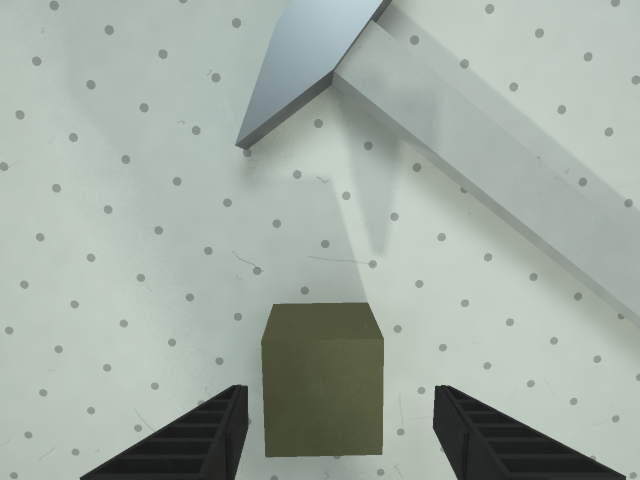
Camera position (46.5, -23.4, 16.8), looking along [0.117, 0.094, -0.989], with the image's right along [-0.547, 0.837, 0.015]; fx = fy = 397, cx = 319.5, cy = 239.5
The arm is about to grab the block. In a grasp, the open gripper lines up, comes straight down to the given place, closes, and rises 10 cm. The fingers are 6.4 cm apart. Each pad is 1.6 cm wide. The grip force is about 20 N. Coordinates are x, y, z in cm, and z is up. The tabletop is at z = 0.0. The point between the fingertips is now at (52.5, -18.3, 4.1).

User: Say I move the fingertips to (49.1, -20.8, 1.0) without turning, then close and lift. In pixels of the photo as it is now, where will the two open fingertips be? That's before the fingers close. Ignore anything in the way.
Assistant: (253, 268) and (411, 269)

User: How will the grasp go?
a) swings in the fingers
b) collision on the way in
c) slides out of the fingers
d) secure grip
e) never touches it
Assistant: e

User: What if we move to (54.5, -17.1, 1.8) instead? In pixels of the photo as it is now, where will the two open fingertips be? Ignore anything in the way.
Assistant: (257, 429) and (413, 429)
